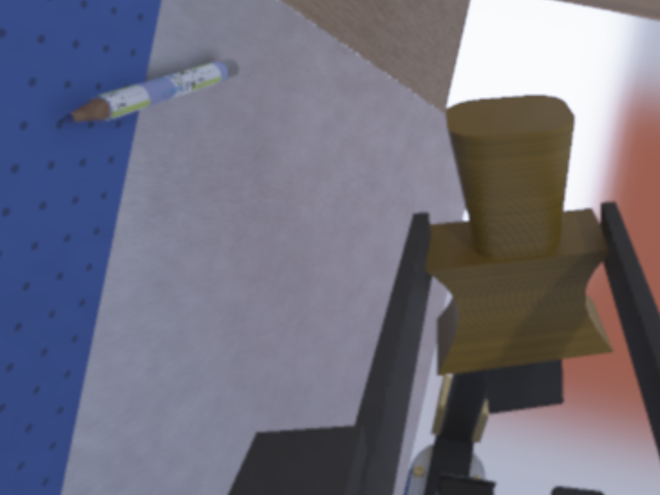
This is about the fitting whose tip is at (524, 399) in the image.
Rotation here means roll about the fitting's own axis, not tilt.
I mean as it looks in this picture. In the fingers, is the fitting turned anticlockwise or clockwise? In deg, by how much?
anticlockwise, 6 degrees
